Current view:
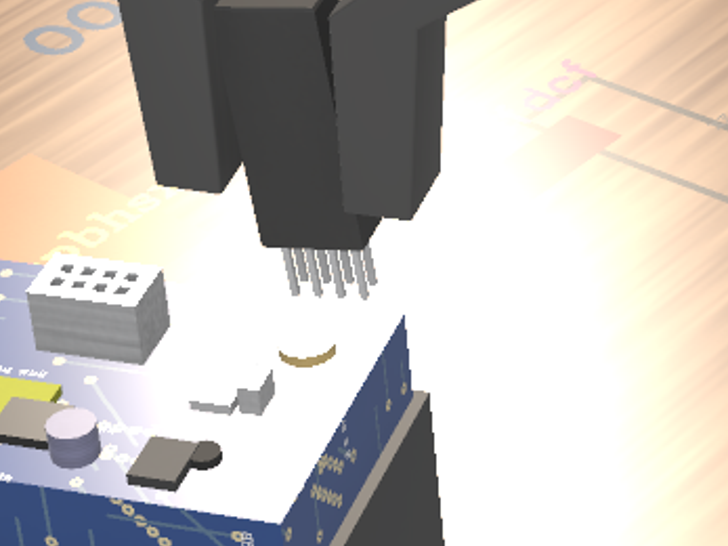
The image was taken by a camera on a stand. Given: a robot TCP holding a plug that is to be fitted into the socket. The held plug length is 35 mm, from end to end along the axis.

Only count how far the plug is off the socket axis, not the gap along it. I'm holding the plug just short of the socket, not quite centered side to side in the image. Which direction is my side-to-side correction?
Leftward.
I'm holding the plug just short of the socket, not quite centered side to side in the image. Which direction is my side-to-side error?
Rightward.
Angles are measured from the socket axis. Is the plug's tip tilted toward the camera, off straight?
Yes.
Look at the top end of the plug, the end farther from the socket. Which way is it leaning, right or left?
Left
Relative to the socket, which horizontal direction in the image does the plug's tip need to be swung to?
Left
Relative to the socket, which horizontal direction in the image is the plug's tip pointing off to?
Right
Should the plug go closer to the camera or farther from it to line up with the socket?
Farther
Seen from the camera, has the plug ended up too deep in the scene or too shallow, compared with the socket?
Too shallow
